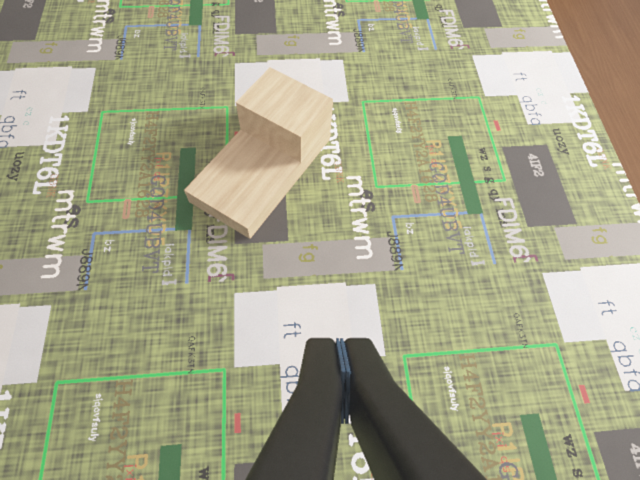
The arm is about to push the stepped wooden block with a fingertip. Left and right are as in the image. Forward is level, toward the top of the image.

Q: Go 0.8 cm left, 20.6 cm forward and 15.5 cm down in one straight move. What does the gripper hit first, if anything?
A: The stepped wooden block
